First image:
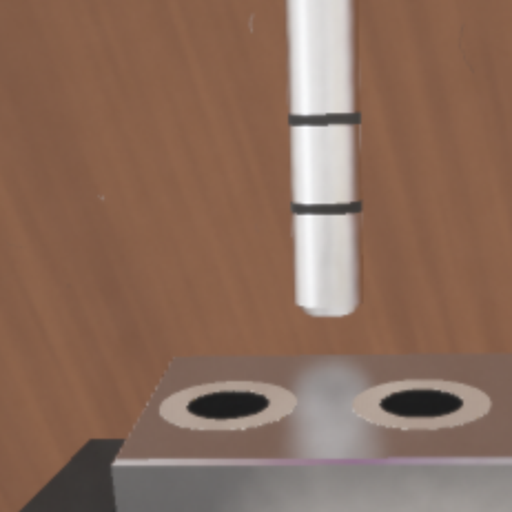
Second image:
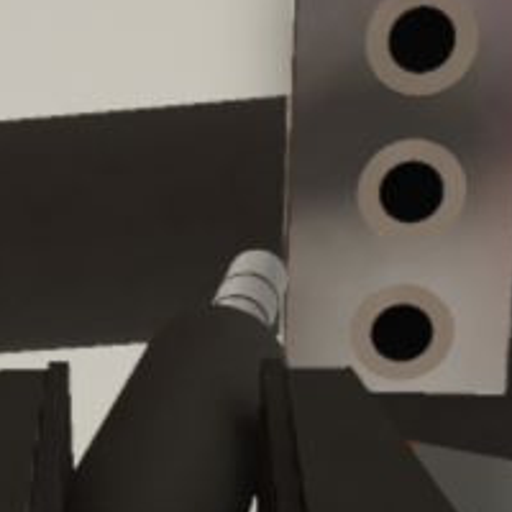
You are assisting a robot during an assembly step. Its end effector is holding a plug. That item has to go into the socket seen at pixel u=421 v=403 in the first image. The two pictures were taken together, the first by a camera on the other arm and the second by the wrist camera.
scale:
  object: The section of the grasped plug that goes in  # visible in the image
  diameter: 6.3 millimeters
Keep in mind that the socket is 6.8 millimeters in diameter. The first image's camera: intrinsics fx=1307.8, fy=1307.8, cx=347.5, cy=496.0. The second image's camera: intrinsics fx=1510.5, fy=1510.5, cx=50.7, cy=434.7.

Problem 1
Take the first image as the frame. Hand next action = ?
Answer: Swing the plug's rear end 6.6 degrees closer to the camera, pivoting on its leading end. Move the plug 7.7 mm right and 16.2 mm closer to the camera. Then slide it straight in.
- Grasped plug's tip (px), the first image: (329, 311)
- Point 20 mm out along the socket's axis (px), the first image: (419, 152)
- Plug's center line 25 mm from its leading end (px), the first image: (321, 21)
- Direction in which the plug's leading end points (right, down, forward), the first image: [0.02, 0.95, 0.31]
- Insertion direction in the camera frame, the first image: [0.03, 0.91, 0.42]
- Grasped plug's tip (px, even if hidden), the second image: (259, 276)
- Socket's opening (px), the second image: (411, 192)
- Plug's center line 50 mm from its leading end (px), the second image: (176, 463)
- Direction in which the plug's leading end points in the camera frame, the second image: [0.25, -0.39, 0.89]
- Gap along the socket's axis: 3.1 mm
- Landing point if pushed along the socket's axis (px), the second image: (259, 267)
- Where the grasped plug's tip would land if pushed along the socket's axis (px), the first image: (330, 344)
